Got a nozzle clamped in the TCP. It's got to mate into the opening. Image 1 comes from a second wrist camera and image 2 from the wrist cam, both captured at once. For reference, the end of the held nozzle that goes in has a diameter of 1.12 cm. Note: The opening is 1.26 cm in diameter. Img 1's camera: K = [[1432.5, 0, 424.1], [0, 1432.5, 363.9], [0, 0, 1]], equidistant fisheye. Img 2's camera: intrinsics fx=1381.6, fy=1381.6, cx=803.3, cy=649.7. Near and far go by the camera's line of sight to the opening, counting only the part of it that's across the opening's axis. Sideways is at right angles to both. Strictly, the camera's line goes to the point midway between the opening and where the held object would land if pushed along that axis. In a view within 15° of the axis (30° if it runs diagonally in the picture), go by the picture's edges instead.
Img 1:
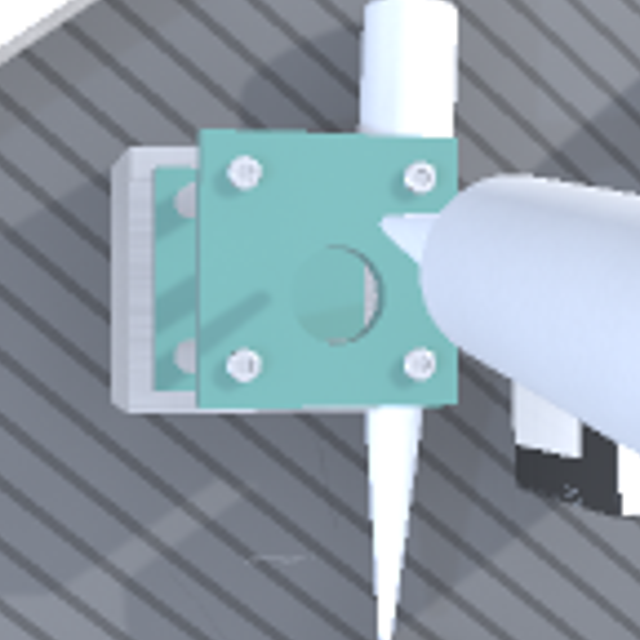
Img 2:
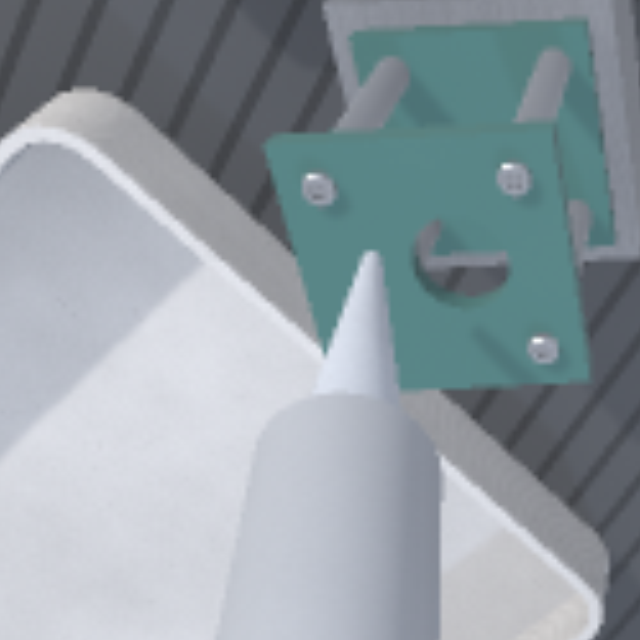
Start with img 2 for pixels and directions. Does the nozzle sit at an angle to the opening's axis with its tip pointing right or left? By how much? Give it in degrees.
Left, 8°
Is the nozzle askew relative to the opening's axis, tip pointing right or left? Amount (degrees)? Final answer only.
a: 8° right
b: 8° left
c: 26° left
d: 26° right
b
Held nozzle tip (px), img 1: x=389, y=224
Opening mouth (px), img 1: x=338, y=295
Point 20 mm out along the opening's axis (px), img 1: x=380, y=292
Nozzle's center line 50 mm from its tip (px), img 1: x=520, y=272
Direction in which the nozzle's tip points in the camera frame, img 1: [-0.26, -0.18, 0.95]
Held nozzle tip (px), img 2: x=372, y=259
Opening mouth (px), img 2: x=460, y=263
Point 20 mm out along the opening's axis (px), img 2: x=433, y=332
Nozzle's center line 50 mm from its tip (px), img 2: x=347, y=484
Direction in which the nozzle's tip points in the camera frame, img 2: [-0.18, -0.64, 0.74]
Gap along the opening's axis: 0.008 m
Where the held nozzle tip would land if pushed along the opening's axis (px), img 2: x=385, y=234
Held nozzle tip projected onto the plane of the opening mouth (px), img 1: x=371, y=228
